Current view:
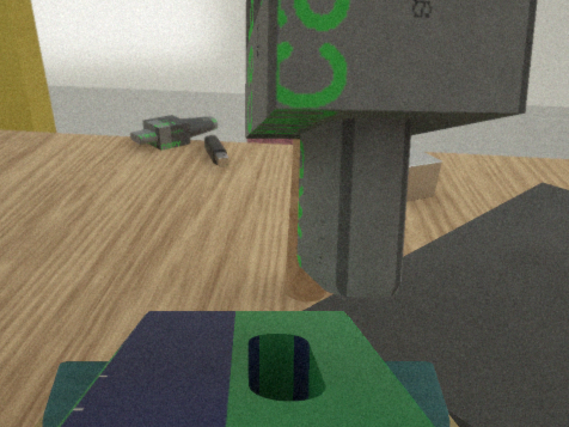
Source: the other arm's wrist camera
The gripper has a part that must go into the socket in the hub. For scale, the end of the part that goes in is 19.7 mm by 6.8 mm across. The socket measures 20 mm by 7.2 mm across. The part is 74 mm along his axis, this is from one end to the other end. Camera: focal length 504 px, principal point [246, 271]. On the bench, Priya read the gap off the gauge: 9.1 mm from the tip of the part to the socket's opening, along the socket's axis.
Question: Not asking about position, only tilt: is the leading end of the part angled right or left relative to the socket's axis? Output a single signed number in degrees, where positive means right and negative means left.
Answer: -0.6
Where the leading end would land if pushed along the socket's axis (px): [338, 361]
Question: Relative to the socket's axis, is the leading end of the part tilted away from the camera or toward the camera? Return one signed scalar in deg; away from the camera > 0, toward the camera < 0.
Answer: 0.8
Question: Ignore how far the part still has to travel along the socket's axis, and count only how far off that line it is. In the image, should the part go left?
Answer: Yes
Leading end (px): [341, 276]
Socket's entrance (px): [282, 361]
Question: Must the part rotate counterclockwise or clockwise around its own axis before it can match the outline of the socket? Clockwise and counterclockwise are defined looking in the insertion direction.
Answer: Clockwise
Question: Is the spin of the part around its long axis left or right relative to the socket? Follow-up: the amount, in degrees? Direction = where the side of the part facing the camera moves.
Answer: 4.6° right
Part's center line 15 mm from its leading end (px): [348, 123]
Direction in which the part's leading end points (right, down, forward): [-0.01, 0.98, 0.19]
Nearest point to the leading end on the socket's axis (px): [283, 275]
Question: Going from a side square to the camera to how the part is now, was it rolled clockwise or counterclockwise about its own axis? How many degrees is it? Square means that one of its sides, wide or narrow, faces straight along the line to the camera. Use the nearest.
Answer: 15.6° counterclockwise
